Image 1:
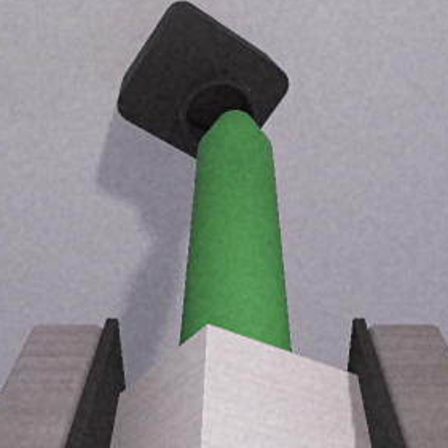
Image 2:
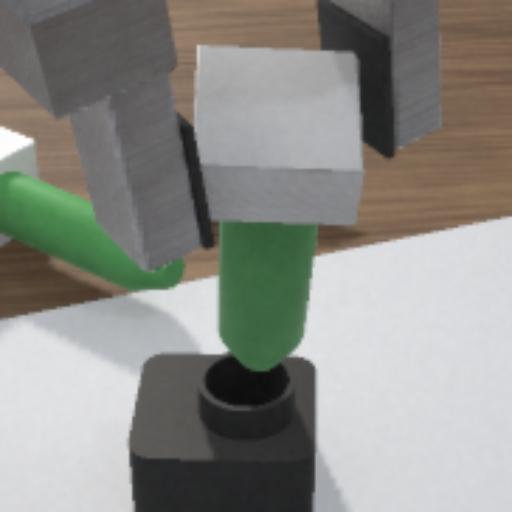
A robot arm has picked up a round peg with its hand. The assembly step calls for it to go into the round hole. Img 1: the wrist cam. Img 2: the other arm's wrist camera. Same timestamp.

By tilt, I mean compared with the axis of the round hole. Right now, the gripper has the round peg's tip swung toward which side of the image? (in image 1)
Right
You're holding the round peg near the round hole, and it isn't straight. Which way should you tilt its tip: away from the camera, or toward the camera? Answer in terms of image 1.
away
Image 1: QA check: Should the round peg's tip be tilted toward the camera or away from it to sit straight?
The tip should be tilted 14° away from the camera.
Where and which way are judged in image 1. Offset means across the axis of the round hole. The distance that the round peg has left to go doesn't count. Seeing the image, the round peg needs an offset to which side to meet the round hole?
The left
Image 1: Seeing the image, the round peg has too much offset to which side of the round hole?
The right
